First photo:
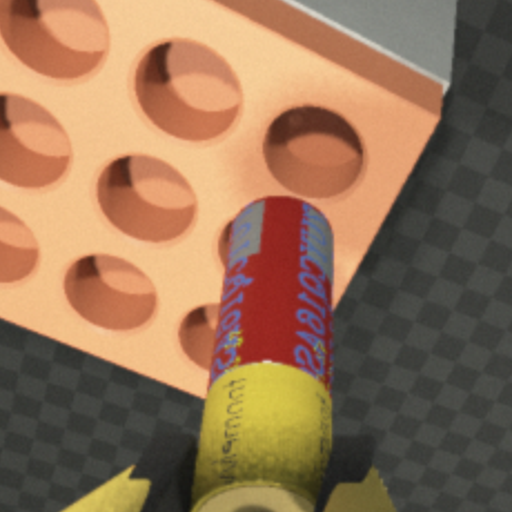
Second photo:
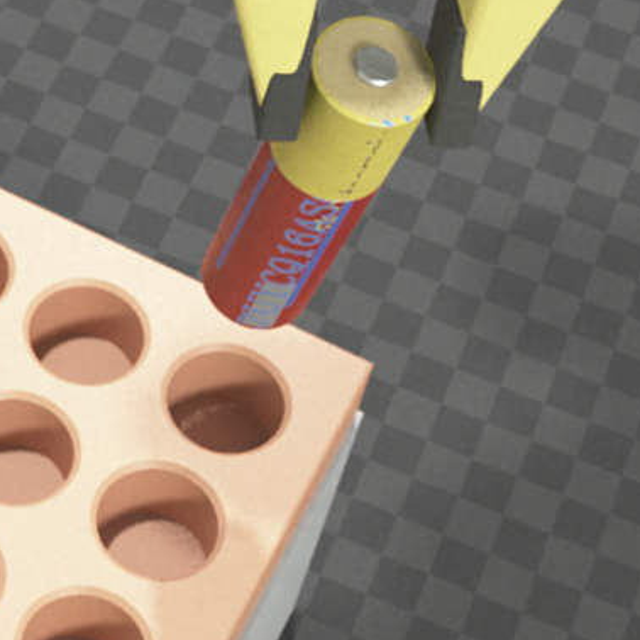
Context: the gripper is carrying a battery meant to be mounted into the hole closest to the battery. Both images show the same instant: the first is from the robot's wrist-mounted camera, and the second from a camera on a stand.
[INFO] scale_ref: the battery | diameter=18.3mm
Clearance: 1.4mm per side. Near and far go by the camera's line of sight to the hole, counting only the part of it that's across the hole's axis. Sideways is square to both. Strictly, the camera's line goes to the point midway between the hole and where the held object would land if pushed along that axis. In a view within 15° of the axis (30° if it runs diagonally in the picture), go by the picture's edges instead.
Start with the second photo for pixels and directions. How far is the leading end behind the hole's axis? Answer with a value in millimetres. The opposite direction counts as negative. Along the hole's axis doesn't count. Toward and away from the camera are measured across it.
+0.9
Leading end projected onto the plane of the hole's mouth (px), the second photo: (225, 393)
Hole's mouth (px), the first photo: (312, 156)
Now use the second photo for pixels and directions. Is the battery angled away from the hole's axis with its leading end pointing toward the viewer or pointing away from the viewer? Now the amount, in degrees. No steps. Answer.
Away, 4°
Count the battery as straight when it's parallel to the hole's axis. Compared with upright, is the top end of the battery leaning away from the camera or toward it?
toward
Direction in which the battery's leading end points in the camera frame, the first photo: [-0.09, -0.67, 0.73]
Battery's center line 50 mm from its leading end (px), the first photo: (266, 442)
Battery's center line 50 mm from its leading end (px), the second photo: (343, 124)
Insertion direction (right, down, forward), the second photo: [-0.02, 0.58, 0.81]
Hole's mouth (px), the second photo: (226, 398)
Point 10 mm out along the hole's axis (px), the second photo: (234, 369)
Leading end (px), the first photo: (282, 237)
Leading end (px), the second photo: (254, 281)
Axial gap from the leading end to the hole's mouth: 36.0 mm
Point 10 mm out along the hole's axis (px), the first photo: (305, 177)
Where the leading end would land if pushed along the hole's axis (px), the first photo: (311, 151)
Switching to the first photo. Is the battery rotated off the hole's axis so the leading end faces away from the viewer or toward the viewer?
Toward
